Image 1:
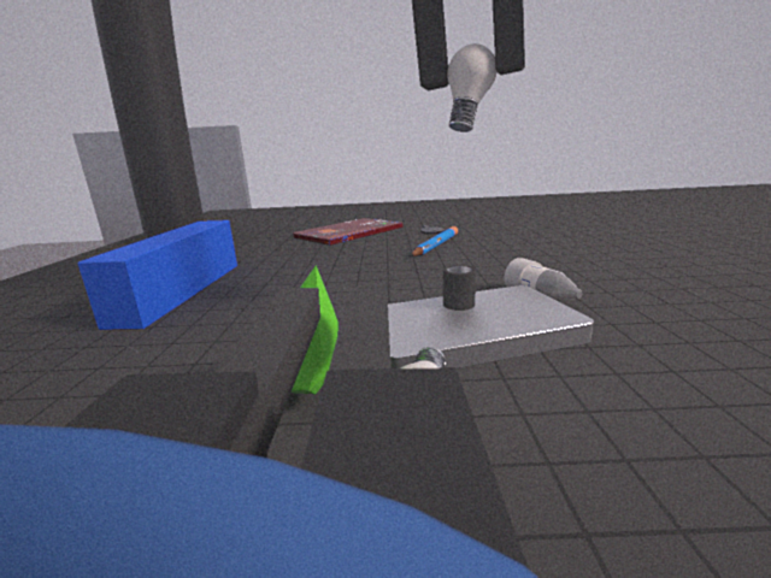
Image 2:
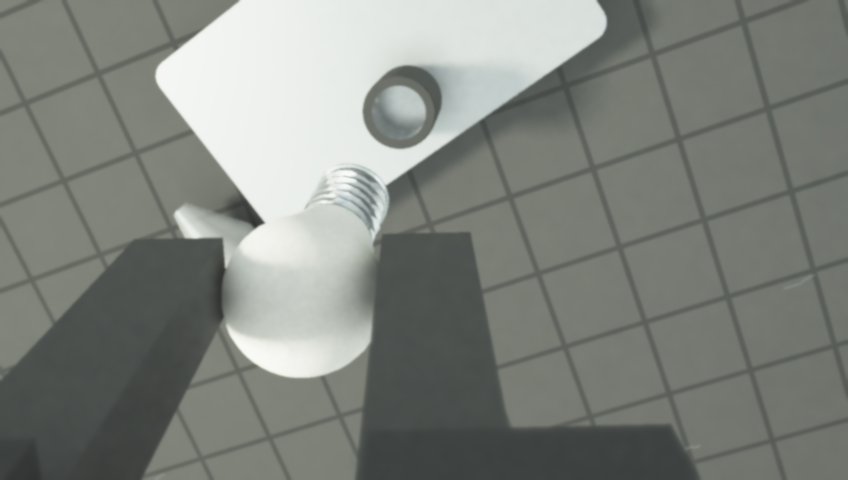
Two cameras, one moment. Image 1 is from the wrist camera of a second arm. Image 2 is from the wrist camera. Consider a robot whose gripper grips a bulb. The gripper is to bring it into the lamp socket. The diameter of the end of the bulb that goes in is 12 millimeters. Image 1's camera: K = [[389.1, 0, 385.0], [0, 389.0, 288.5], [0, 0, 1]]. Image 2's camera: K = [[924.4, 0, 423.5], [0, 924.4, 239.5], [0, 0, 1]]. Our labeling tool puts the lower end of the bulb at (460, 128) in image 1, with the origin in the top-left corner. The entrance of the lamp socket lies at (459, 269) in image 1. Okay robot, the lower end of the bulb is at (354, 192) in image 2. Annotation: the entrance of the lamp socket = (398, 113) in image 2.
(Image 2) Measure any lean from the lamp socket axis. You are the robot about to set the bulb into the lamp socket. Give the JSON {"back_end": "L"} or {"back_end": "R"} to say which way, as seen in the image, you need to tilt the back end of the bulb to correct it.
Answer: {"back_end": "R"}
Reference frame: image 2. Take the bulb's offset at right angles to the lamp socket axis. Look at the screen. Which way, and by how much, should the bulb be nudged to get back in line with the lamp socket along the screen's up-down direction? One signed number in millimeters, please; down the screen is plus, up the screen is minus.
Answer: -1.1 mm
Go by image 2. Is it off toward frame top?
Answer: No
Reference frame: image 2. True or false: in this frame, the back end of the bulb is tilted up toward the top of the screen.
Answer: False
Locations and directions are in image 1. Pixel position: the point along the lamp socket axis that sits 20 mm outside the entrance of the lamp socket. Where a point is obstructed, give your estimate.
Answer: (460, 231)
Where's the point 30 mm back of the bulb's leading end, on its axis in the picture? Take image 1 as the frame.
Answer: (473, 63)
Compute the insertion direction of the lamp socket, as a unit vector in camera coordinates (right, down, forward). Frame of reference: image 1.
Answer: [0.05, 0.94, 0.33]
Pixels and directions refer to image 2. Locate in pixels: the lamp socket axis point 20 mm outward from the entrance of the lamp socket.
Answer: (387, 129)
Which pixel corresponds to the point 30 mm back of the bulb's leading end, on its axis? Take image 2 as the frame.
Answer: (294, 314)
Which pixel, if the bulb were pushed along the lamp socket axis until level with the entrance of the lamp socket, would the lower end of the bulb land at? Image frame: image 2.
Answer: (402, 117)
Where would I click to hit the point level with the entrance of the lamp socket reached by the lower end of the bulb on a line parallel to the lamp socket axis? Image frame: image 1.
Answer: (458, 268)
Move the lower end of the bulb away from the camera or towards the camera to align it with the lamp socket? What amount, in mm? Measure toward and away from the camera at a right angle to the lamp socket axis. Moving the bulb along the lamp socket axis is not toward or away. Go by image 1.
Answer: Towards, 1.3 mm
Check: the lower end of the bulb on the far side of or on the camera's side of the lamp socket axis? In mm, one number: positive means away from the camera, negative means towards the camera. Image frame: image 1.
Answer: 1.3
